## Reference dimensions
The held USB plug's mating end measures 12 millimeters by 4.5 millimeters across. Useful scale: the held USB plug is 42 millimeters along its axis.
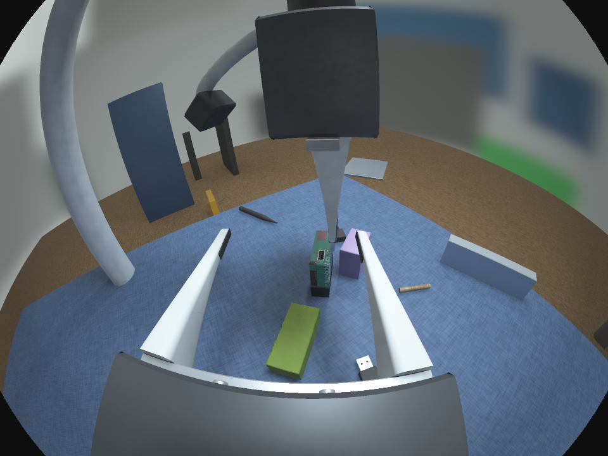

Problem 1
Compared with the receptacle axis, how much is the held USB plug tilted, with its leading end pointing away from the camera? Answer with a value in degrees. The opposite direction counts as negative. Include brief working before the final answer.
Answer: If it were straight, the held USB plug would be seen about 48° from end-on
It's seen about 50° from end-on
Its upper end leans 50 - 48 = 2° farther from the camera, so its leading end points closer to the camera
Answer: -2
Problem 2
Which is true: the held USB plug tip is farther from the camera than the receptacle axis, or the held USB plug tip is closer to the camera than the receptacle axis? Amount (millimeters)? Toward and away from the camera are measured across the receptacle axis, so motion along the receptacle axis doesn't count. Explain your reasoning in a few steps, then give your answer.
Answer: Leading end at [332, 247], receptacle at [321, 255]
Gap along the axis ≈ 3.4 mm
Pushed straight in, it lands at [332, 250]
Its miss has a component of 4.8 px farther from the camera
Scale that way ≈ 0.7 px/mm
Offset = 4.8 / 0.7 = 6.9 mm
Answer: 6.9 mm farther
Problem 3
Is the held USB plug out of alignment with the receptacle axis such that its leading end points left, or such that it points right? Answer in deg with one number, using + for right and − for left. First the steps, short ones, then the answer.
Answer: Leading end at [332, 247]
10 mm back along its center line: [332, 239]
If it were straight, that would be at [332, 239]
The difference has a component of 0.2 px right
At about 1.05 px/mm, that's 0.2 / 1.05 = 0.2 mm
Its upper end leans asin(0.2 / 10) = 1° that way, so its leading end points left
Answer: -1
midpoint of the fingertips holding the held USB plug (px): [333, 232]
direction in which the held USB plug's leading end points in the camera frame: [0.06, 0.82, 0.57]
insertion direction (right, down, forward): [0.08, 0.80, 0.59]
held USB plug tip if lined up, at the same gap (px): [321, 252]
